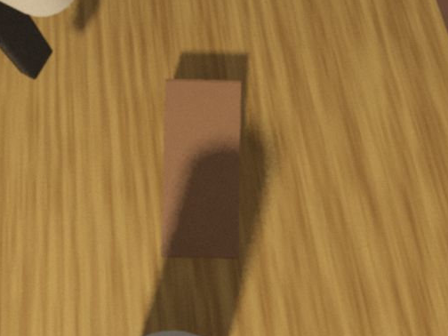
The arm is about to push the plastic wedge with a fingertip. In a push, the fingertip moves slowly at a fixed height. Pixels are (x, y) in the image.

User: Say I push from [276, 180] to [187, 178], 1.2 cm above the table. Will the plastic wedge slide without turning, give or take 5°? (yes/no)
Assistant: no
